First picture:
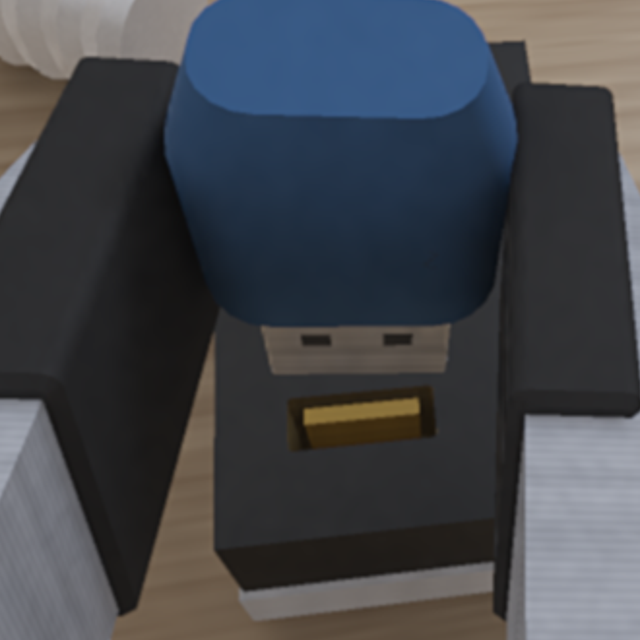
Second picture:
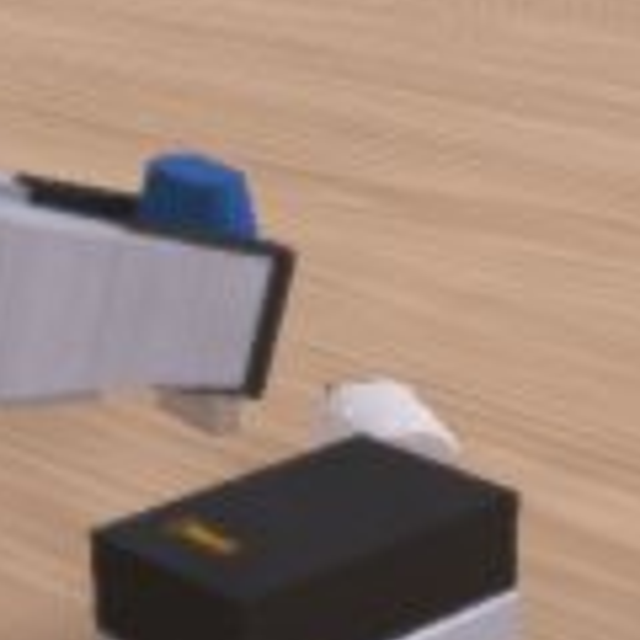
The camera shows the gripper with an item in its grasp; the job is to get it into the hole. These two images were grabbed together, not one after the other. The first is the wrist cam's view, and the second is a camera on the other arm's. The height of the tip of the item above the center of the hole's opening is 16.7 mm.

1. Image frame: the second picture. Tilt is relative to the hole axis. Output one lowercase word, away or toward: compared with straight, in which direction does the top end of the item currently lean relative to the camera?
toward
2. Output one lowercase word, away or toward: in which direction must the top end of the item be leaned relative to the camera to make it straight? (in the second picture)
away
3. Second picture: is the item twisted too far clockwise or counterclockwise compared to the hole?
clockwise
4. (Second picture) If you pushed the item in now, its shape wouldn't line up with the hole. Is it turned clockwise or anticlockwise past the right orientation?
It's turned clockwise past it.
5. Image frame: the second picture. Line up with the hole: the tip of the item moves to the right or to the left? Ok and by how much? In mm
0 mm
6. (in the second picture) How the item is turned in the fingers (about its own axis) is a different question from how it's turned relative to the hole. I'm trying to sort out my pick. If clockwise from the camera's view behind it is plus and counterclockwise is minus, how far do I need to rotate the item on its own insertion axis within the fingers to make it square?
4°
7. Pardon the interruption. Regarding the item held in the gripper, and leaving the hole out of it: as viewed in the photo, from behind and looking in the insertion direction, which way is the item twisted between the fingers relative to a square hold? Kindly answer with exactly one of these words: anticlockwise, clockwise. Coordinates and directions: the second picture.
anticlockwise
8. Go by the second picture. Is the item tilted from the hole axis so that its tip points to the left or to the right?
Left
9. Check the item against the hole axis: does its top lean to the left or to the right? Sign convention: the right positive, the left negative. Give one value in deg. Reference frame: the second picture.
2
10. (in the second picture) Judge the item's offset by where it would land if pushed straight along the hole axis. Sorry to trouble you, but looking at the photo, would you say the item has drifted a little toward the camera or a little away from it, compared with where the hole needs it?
toward
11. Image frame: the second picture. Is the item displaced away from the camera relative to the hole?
No
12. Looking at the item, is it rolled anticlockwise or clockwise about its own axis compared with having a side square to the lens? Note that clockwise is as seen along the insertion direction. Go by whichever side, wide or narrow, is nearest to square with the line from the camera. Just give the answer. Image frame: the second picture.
Anticlockwise
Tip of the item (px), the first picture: (360, 345)
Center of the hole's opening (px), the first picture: (361, 417)
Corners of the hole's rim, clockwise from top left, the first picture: (286, 398), (432, 384), (437, 437), (287, 452)
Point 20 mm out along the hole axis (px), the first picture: (341, 312)
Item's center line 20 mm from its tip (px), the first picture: (349, 193)
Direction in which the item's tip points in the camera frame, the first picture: [-0.14, 0.48, 0.87]
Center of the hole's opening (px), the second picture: (205, 535)
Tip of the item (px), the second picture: (198, 419)
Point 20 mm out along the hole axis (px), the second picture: (199, 390)
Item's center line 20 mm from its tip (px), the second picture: (196, 266)
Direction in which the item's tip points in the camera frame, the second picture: [-0.01, 0.88, 0.48]
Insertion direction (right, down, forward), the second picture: [0.02, 0.89, 0.45]
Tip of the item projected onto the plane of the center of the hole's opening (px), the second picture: (203, 540)
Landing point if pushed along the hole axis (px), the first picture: (375, 429)
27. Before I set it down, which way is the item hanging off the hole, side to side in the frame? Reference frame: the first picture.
Right
